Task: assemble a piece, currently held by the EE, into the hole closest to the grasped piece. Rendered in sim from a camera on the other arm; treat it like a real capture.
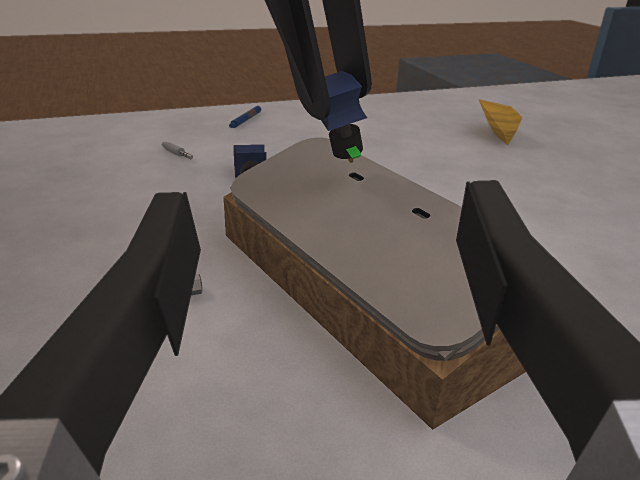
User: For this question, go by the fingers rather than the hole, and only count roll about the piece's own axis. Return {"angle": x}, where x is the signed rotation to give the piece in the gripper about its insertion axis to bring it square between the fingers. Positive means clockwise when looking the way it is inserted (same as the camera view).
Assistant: {"angle": -20}
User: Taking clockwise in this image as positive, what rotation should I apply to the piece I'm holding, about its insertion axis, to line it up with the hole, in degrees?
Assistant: -20°
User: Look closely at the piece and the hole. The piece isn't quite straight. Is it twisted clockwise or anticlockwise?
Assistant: clockwise
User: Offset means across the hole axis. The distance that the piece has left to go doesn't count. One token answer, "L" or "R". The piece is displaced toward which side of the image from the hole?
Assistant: L
